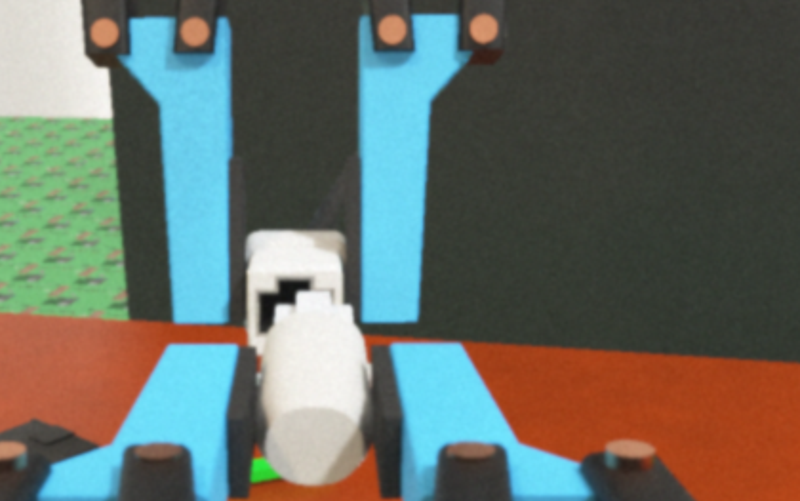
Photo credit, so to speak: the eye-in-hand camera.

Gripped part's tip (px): (313, 325)
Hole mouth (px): (294, 312)
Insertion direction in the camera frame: [0.02, -0.33, 0.95]
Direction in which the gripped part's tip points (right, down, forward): [0.02, -0.33, 0.95]

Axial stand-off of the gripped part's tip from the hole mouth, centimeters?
Hard to tell from nearly end-on: roughly 0.00 to 1.70 cm. A look from the side would help.
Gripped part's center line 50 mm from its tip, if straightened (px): (314, 435)
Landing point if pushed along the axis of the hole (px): (313, 308)

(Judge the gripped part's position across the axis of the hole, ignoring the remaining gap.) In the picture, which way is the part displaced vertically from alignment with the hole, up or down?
Up

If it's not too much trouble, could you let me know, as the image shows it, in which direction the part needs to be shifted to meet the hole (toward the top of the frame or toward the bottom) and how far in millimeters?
Toward the bottom of the frame, 0.8 mm

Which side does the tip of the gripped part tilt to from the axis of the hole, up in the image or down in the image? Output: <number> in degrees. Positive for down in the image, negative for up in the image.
0

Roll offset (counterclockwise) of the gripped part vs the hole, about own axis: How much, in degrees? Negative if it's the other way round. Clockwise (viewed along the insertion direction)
0

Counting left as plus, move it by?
3.2 mm

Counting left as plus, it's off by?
-3.2 mm
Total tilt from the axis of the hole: 0 degrees
